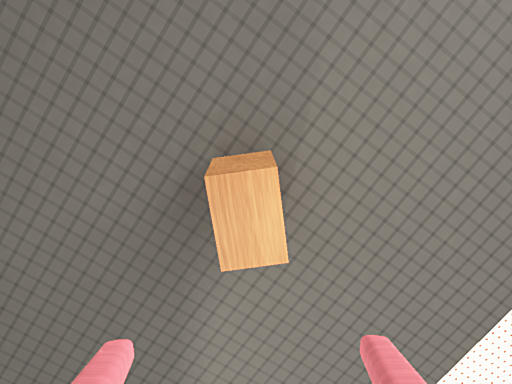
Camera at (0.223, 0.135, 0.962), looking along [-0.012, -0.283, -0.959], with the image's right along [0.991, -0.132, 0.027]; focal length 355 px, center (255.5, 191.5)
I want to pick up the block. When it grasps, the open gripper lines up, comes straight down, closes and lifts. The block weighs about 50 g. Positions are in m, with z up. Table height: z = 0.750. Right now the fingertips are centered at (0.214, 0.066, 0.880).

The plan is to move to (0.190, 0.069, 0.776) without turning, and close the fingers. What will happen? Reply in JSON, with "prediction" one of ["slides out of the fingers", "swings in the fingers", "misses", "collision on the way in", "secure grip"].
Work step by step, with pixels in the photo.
Open fingertips: (145, 218) and (258, 217)
Their height above the table: 0.026 m
Way in: a finger hits the block at (269, 236).
Answer: {"prediction": "collision on the way in"}

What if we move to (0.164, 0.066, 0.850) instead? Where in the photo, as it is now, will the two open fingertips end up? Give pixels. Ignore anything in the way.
(20, 308) and (196, 305)

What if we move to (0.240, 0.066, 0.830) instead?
(233, 255) and (385, 253)

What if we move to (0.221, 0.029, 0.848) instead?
(197, 369) and (357, 366)

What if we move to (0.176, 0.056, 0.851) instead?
(60, 329) and (234, 326)

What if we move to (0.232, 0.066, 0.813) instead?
(217, 240) and (354, 239)

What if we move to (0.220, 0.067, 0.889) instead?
(143, 370) and (393, 365)
